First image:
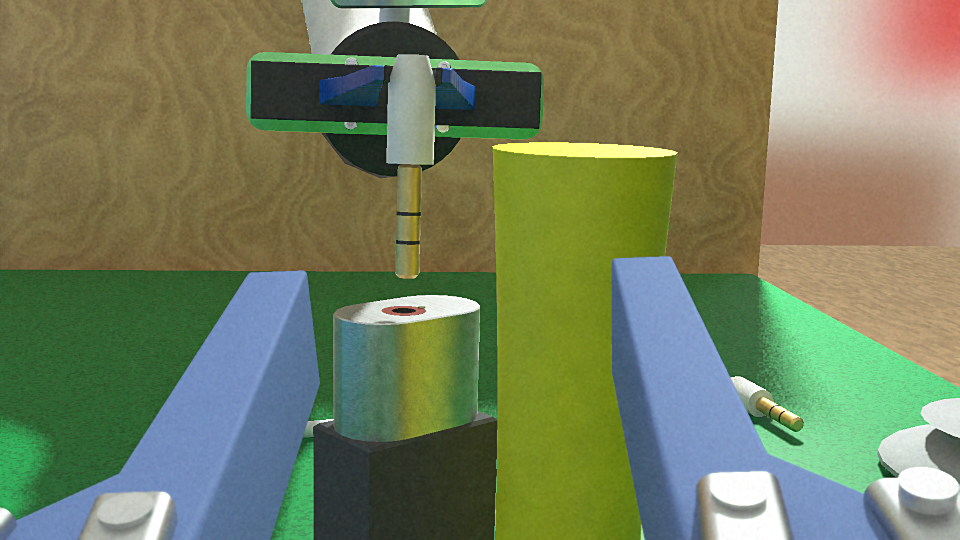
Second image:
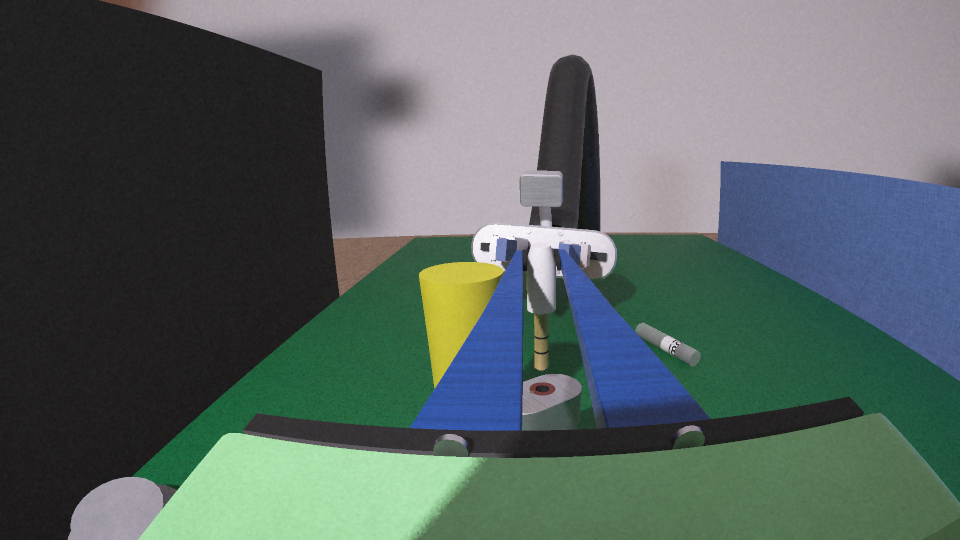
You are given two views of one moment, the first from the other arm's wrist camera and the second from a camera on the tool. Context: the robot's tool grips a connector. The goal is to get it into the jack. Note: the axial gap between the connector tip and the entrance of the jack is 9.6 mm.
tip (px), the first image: [407, 277]
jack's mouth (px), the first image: [403, 310]
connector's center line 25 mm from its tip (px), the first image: [409, 182]
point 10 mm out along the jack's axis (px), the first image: [404, 274]
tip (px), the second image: [541, 367]
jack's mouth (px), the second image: [542, 388]
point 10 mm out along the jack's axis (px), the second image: [542, 369]
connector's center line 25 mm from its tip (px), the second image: [541, 318]
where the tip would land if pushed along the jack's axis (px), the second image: [540, 386]
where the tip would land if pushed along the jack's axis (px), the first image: [406, 312]
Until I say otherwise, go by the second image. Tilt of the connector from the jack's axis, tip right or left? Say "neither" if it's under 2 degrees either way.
neither
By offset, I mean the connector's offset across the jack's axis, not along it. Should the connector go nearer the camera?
Yes
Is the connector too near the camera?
No
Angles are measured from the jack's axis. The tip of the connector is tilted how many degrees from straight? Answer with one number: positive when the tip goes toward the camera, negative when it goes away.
-4°
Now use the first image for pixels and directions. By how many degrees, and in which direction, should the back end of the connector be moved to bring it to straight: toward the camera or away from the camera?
4°, toward the camera
